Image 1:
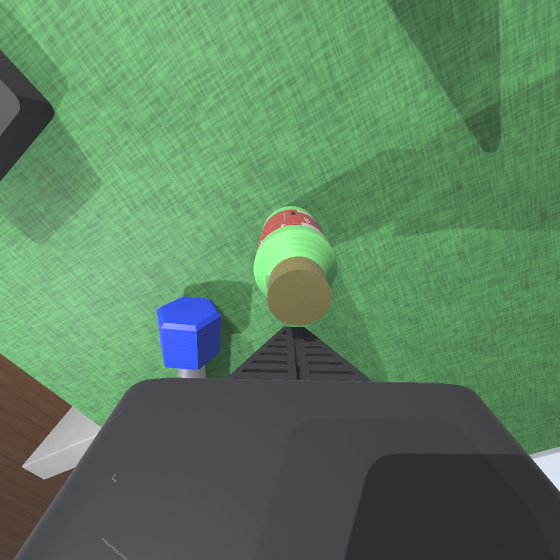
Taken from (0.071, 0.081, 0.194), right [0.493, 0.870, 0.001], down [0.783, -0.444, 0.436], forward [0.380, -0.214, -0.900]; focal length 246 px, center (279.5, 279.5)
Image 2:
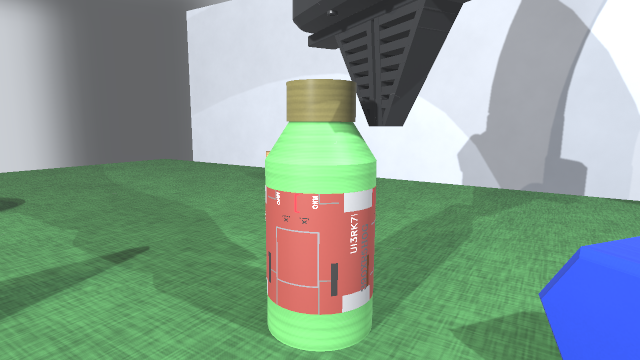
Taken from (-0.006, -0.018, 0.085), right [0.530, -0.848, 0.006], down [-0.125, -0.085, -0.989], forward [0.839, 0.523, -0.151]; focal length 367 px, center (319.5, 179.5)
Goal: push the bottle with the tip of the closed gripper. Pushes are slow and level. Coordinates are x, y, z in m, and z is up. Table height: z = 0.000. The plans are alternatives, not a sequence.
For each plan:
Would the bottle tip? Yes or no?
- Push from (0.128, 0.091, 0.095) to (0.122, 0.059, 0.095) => Yes
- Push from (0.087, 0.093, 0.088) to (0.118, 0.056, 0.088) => Yes
